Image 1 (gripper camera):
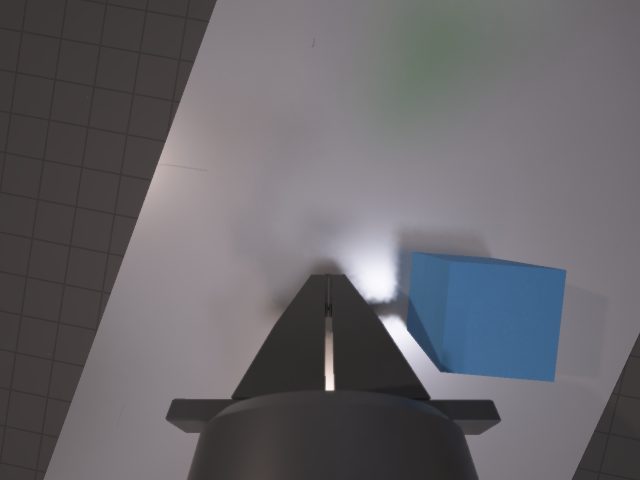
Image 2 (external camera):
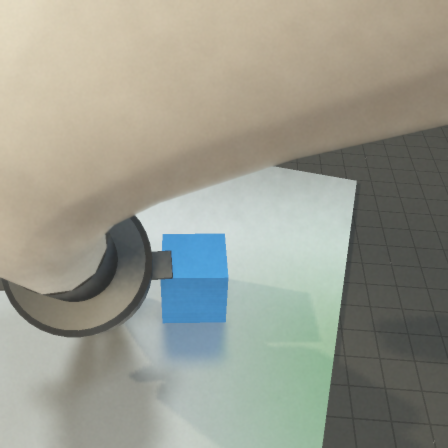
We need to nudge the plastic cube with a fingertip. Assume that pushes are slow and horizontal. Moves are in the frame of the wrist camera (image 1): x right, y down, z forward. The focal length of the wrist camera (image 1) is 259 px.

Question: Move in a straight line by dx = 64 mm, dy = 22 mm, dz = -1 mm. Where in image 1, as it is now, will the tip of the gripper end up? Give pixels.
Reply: (459, 326)

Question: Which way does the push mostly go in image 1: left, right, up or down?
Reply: right

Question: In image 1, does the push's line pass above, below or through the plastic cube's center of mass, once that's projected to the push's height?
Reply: Below it

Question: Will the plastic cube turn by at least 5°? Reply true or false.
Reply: true
